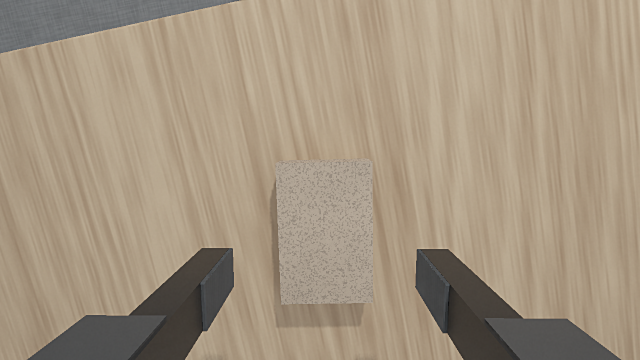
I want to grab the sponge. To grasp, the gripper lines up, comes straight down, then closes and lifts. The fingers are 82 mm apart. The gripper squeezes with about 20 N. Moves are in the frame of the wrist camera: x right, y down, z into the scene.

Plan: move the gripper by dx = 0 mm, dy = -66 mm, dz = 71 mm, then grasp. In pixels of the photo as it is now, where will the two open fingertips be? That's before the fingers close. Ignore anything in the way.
(260, 140) and (384, 140)

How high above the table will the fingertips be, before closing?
11 mm

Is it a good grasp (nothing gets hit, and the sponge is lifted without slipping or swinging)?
No
